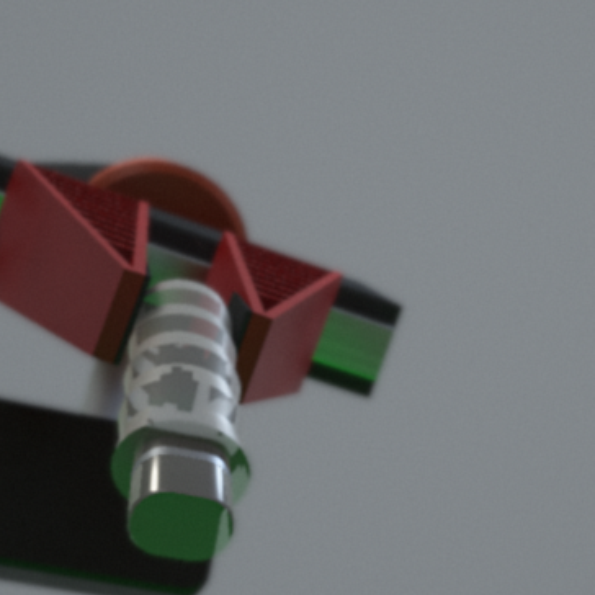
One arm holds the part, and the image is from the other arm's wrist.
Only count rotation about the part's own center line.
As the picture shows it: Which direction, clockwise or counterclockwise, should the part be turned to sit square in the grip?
Clockwise
